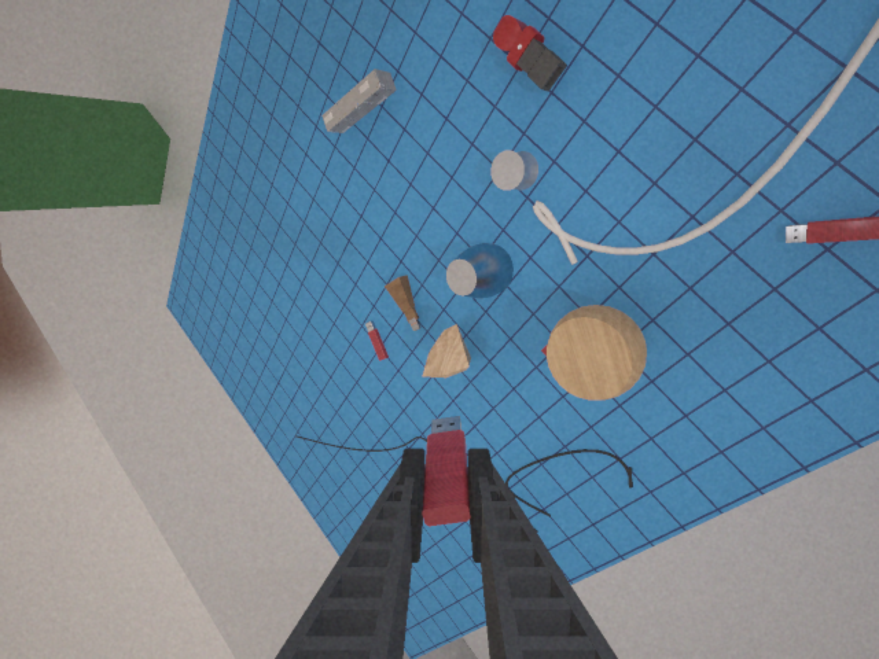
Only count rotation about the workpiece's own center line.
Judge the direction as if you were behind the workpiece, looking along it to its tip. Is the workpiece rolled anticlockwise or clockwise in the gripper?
Anticlockwise
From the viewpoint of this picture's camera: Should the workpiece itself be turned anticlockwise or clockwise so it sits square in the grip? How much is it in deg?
10° clockwise
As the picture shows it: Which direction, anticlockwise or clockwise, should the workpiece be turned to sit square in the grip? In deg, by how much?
10° clockwise
